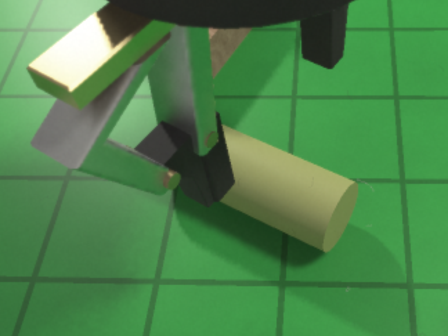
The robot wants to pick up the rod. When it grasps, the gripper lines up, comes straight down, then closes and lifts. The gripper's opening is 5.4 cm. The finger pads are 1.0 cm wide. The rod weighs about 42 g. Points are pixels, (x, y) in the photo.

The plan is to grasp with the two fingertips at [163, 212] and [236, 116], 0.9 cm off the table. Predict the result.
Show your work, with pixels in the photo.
Way in: clear.
The fingers overlap it by 1.9 cm from their tips.
Width at the pads: 2.7 cm
Once gripped, the pads press on it head-on.
Weight: about 42 g
Center of mass: [253, 177], 2.5 cm horizontally from the middle of where it's gripped
The pads can hold that.
Answer: It's held firmly, and lifts cleanly.
